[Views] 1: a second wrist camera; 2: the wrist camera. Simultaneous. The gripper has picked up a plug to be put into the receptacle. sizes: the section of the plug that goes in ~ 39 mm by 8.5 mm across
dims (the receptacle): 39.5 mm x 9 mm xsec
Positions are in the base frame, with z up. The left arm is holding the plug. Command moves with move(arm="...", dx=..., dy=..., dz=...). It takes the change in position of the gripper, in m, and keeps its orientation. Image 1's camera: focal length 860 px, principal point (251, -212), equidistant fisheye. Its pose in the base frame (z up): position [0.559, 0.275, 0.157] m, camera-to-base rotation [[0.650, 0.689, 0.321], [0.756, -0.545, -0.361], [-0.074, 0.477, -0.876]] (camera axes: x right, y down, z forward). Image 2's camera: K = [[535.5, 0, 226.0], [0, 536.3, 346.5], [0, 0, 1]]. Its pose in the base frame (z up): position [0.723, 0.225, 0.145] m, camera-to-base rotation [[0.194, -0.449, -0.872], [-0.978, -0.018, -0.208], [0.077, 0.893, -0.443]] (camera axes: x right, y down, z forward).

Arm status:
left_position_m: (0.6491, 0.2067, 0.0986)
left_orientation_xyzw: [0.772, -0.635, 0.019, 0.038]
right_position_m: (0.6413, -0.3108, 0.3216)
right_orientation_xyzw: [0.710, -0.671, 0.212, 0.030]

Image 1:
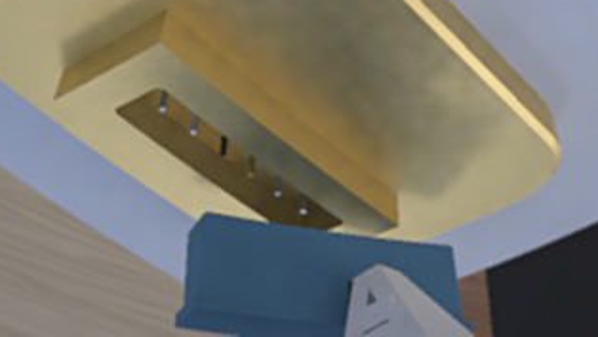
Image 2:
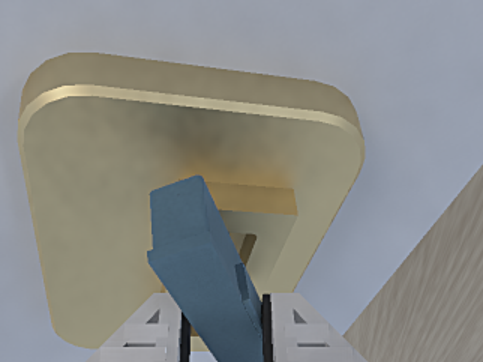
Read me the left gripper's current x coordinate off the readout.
0.6491 m

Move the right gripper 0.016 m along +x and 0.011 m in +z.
move(arm="right", dx=0.0160, dy=0.0000, dz=0.0110)
